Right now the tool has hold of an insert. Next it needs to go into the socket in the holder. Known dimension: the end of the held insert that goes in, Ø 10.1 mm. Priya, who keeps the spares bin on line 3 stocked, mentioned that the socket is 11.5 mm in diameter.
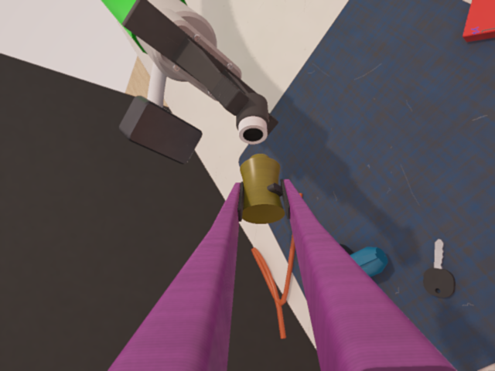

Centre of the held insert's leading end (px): [259, 160]
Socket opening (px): [253, 134]
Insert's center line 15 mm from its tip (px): [261, 187]
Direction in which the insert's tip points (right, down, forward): [-0.02, -0.85, 0.53]
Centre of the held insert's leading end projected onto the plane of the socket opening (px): [257, 117]
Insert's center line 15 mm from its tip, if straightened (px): [260, 187]
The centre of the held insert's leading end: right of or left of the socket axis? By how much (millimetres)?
3 mm right
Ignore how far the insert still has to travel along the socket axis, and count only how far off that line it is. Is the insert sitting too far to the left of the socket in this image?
No
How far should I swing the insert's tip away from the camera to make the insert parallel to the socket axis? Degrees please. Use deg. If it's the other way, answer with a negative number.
0
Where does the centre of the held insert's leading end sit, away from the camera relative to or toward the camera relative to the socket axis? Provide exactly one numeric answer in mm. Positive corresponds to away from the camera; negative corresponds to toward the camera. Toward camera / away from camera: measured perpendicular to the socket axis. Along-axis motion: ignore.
-13
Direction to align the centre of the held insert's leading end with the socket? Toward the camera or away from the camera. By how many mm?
13 mm away
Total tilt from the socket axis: 0°
